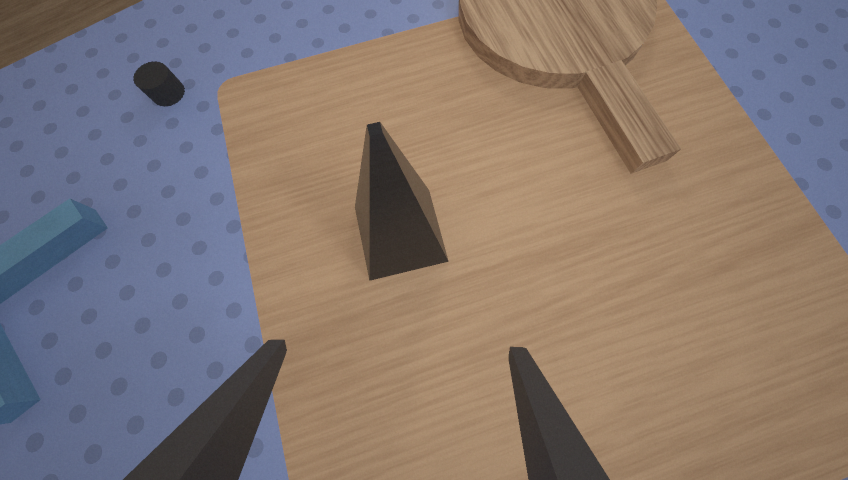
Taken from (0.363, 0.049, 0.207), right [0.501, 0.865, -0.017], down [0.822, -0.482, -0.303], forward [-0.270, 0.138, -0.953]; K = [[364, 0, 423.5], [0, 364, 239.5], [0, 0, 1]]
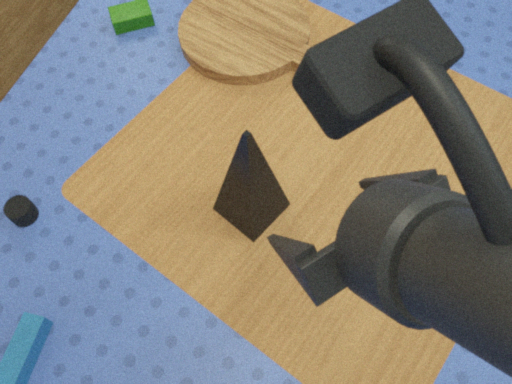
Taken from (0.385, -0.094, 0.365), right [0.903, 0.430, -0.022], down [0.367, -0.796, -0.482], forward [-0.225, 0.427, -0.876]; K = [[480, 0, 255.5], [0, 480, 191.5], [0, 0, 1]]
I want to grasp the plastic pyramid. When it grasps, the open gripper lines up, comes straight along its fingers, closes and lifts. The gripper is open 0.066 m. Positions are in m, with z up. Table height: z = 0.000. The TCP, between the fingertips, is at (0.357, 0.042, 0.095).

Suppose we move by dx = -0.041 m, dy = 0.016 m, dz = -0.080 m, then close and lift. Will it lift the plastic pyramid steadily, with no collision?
No.

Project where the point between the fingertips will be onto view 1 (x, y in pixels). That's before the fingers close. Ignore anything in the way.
(398, 266)

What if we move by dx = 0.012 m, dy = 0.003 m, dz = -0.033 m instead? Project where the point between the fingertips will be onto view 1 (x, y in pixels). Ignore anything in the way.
(426, 375)

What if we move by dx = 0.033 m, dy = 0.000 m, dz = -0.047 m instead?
(447, 427)

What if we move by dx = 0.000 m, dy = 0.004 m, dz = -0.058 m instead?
(415, 346)
